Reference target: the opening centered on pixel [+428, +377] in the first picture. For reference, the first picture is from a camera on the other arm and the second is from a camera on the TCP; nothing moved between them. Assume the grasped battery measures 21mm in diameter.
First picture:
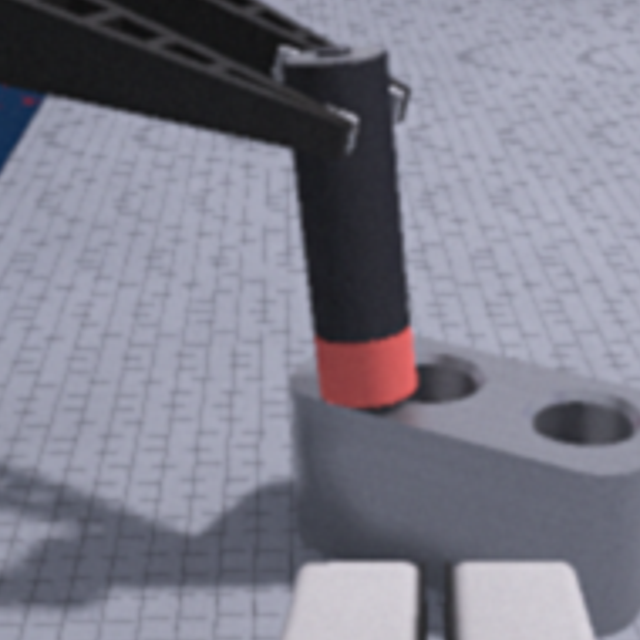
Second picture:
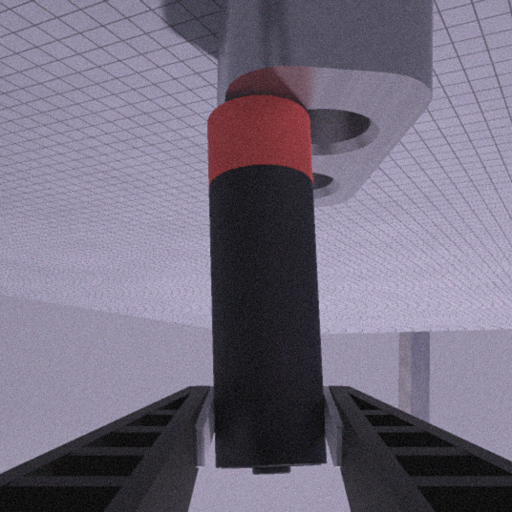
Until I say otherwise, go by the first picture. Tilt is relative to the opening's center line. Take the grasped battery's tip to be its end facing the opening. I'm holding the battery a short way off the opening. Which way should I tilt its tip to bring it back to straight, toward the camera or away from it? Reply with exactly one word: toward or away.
away
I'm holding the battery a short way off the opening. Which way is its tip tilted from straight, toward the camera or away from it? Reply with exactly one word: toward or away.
toward
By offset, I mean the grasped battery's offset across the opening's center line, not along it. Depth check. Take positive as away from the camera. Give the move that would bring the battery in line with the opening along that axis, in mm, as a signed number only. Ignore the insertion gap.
+8.9
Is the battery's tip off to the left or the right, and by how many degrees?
The right, 5.0°
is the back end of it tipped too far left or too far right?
left
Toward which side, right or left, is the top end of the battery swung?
left
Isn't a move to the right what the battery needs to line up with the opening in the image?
Yes
